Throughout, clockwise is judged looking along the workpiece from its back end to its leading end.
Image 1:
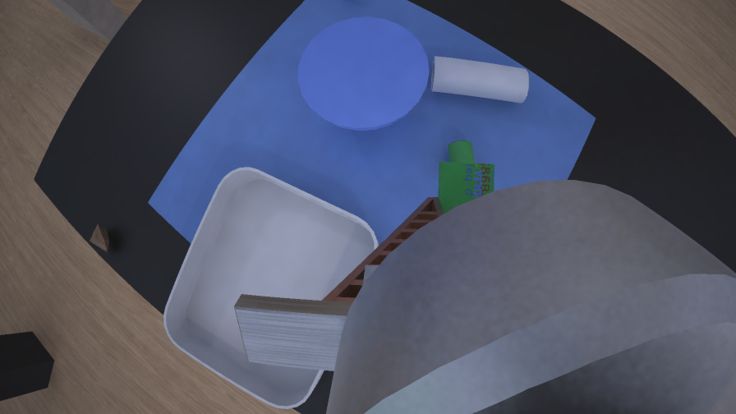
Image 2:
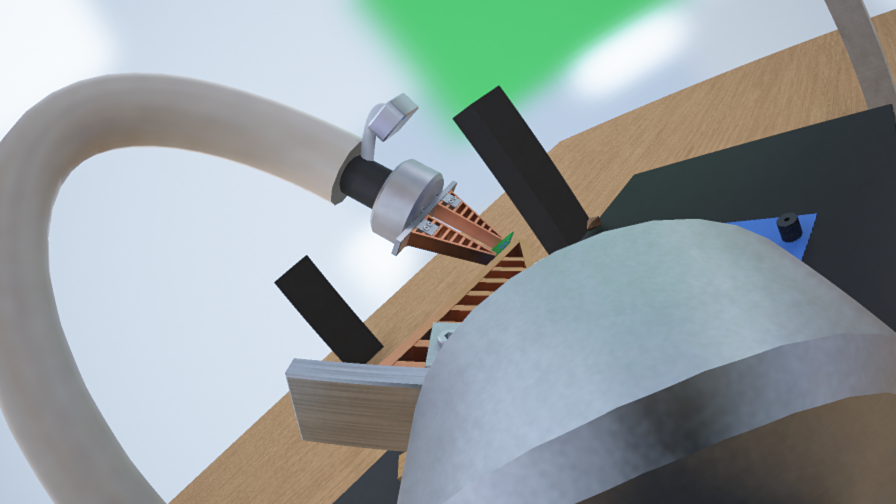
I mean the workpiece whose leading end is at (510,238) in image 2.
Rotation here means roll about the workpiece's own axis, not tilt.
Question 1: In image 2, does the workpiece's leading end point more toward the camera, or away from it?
toward
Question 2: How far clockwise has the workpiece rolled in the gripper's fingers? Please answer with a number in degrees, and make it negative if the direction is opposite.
4.2
